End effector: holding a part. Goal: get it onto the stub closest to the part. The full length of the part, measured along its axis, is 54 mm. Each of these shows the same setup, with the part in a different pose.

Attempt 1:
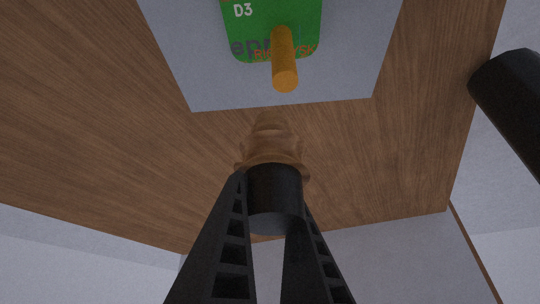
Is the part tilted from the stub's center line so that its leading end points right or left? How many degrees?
Right, 1 degree
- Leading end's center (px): [272, 123]
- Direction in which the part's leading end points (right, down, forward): [0.00, -0.80, 0.60]

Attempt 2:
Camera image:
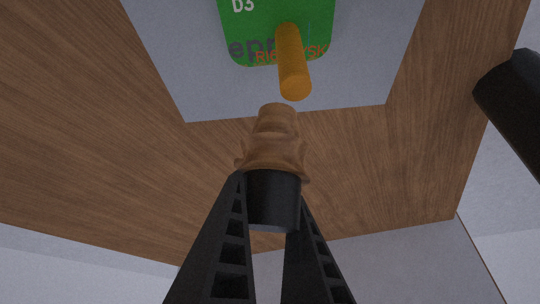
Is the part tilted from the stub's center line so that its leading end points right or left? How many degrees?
Right, 9 degrees
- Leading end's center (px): [277, 113]
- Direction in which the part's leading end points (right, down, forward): [0.09, -0.91, 0.41]

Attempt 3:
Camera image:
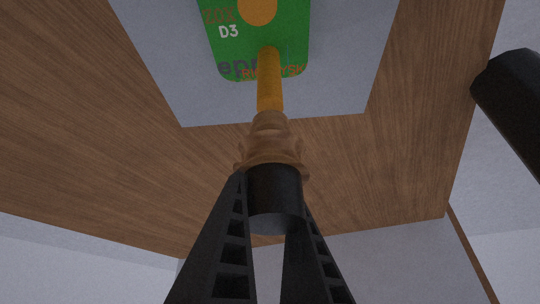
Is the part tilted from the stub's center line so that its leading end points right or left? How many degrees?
0 degrees
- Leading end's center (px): [270, 122]
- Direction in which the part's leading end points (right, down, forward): [-0.02, -0.80, 0.59]

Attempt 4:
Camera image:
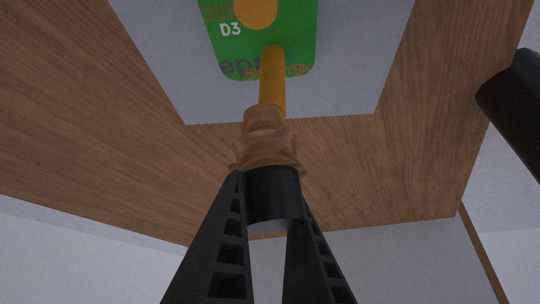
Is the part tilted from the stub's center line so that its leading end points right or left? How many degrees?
Left, 8 degrees
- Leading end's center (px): [261, 115]
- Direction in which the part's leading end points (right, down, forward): [-0.12, -0.87, 0.47]

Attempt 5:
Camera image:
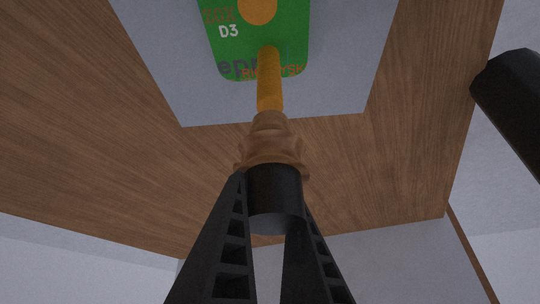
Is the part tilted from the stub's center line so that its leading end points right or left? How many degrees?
0 degrees
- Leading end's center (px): [270, 122]
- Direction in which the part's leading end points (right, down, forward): [-0.02, -0.80, 0.59]

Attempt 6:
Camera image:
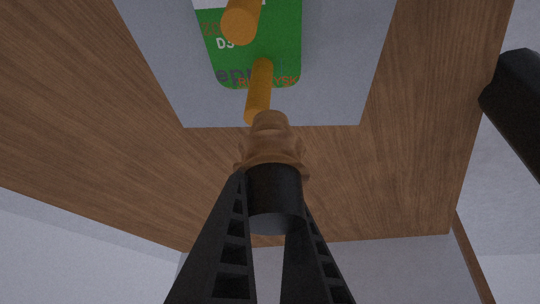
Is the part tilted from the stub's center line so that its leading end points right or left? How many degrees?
Left, 5 degrees
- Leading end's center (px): [270, 122]
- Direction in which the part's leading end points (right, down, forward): [-0.02, -0.80, 0.59]

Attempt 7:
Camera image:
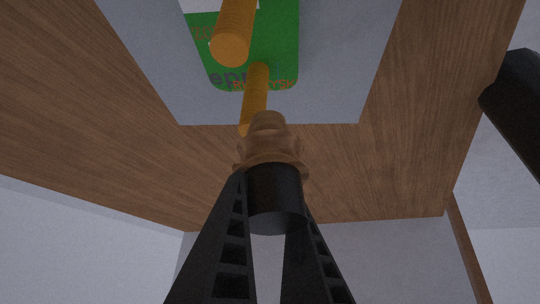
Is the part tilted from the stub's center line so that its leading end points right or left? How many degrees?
Left, 6 degrees
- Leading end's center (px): [267, 123]
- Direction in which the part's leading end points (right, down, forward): [-0.06, -0.79, 0.61]

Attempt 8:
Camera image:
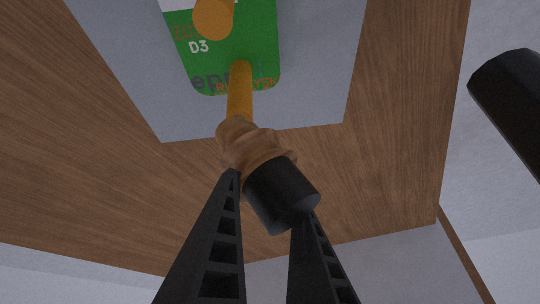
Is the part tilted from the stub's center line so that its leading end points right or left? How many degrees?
Left, 30 degrees
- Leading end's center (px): [231, 129]
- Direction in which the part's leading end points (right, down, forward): [-0.55, -0.67, 0.50]
